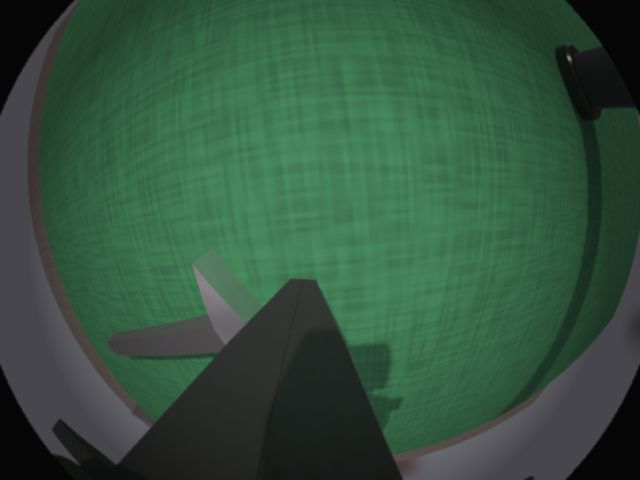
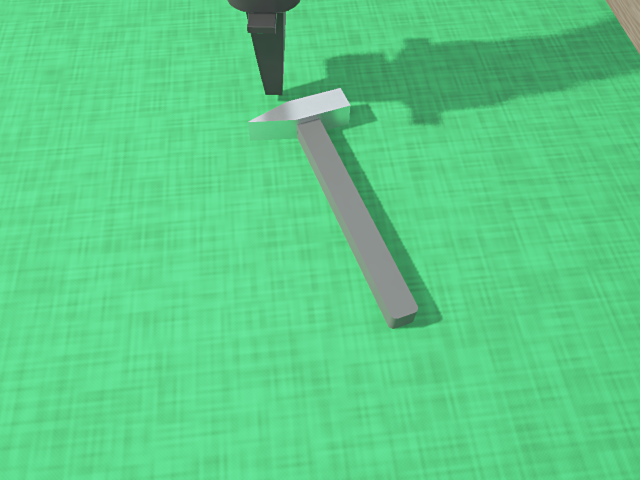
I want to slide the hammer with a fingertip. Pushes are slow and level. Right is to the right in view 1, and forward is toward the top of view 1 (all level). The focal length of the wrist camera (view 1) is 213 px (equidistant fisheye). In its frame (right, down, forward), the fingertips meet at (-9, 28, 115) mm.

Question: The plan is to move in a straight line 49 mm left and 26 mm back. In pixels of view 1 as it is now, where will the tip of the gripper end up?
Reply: (230, 321)

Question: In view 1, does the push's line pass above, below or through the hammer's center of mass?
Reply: Above it

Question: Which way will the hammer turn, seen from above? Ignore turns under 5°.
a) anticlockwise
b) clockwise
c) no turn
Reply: a
